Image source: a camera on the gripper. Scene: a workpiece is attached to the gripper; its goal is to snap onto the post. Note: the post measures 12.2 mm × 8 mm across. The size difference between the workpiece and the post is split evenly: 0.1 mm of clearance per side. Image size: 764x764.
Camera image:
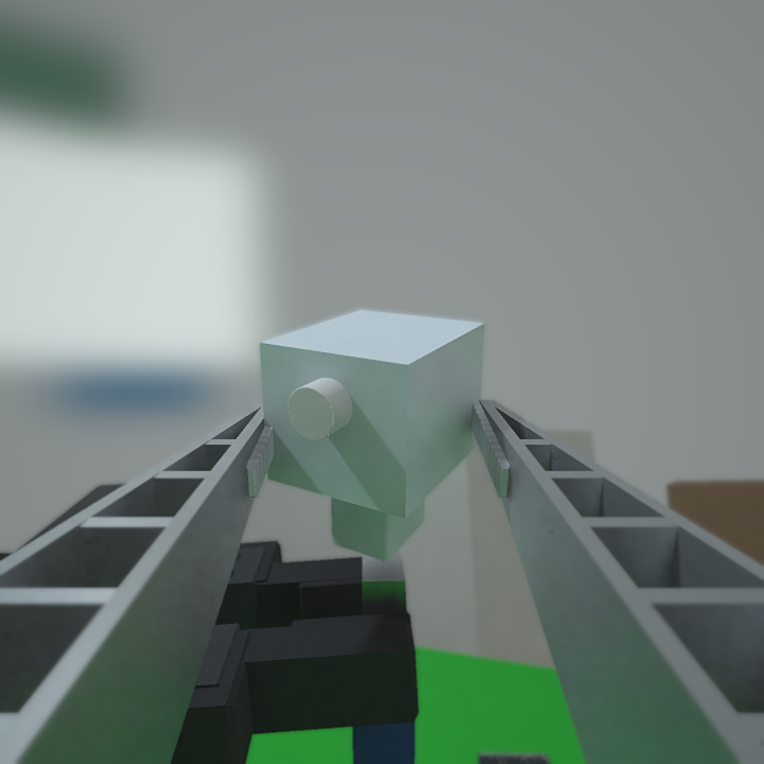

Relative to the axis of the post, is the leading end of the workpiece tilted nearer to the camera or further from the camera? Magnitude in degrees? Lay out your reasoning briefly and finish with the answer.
If it were straight, the workpiece would be seen about 66° from end-on
It's seen about 58° from end-on
Its rear end leans 66 - 58 = 8° nearer to the camera, so its leading end points further from the camera
So: 8° further

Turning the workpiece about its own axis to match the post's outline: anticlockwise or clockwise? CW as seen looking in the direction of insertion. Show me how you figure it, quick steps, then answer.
Across its leading end, its midline runs from (352, 524) to (407, 540)
Matched to the post, that would run from (348, 532) to (410, 531)
So it's rolled about 31° clockwise
So: Anticlockwise

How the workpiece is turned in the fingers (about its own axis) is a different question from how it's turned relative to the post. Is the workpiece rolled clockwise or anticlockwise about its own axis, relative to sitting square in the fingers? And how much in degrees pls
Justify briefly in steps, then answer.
Across its leading end, its midline runs from (352, 524) to (407, 540)
Square in the fingers, that would run from (348, 532) to (411, 532)
So it's rolled about 29° clockwise
So: 29° clockwise

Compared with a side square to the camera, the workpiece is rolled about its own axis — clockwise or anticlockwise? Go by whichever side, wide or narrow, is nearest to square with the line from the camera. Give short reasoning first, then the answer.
Across its leading end, its midline runs from (352, 524) to (407, 540)
Square to the camera, that would run from (348, 532) to (411, 532)
So it's rolled about 29° clockwise
So: Clockwise

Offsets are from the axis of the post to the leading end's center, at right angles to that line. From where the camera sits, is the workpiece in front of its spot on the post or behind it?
behind

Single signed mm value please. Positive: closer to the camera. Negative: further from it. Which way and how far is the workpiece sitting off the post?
-2.9

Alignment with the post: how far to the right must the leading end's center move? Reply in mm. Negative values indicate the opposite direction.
+0.5
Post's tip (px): (382, 565)
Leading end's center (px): (379, 532)
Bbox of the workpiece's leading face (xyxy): [330, 506, 425, 563]
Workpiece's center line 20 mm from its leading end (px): (379, 440)
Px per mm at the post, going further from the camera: 2.4
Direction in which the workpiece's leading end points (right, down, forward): [0.00, 0.95, 0.30]
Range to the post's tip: 12.5 cm
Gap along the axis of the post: 5.7 mm
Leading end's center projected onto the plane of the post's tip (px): (379, 559)
